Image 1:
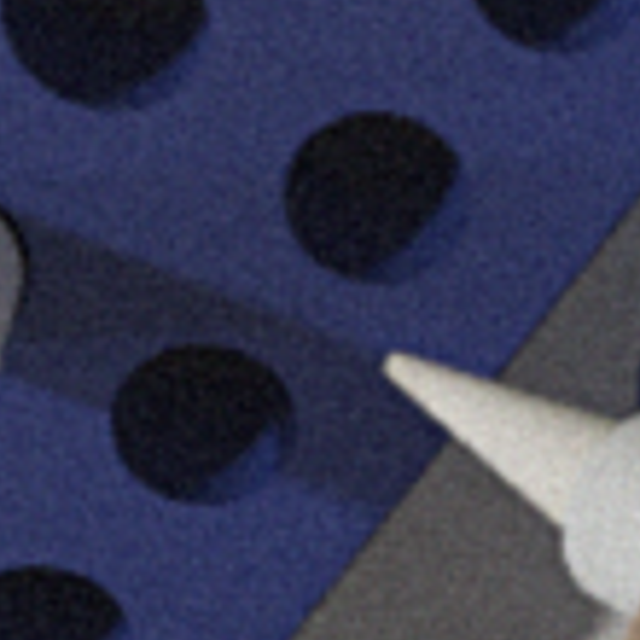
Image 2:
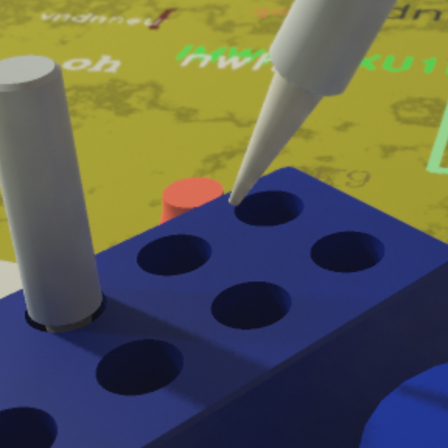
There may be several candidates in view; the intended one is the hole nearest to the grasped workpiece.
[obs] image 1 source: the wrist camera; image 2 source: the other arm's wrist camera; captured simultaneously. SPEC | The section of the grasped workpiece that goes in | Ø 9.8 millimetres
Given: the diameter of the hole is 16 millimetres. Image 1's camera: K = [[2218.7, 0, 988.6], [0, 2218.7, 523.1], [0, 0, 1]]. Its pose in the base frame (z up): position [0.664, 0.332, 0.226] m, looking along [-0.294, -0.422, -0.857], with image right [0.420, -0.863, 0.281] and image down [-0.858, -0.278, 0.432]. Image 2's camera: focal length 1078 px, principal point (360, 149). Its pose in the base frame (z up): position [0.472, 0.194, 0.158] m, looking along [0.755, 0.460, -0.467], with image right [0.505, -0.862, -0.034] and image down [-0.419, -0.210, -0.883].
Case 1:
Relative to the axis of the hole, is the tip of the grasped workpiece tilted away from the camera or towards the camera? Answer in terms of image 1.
Towards
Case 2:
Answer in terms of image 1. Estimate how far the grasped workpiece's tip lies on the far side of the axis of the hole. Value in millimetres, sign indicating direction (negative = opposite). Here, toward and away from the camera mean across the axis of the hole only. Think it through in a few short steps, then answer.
Image 1: tip at (397, 366), hole at (378, 199)
Image 2: tip at (233, 202), hole at (251, 304)
Let g be the gap along the axis, d the offset away from image 1's camera, and s the offset to the right in image 1
s ≈ -0.3 mm
In image 1 it looks 12.9 mm out along the axis: 0.3 g + 0.95 d = 12.9
In image 2 it looks 18.7 mm out along the axis: 0.81 g - 0.57 d - 0.12 s = 18.7
Solving: g = 26.7 mm, d = 5.2 mm
Answer: 5.2
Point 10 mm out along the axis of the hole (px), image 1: (383, 236)
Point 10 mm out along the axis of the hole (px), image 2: (247, 262)
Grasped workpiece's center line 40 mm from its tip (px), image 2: (331, 26)
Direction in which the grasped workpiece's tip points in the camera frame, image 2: [-0.46, 0.74, 0.49]
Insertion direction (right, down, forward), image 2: [0.03, 0.88, 0.47]
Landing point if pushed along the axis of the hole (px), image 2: (245, 320)
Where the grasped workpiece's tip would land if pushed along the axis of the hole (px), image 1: (382, 255)
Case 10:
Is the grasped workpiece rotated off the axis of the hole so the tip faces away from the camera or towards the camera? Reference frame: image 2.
Away
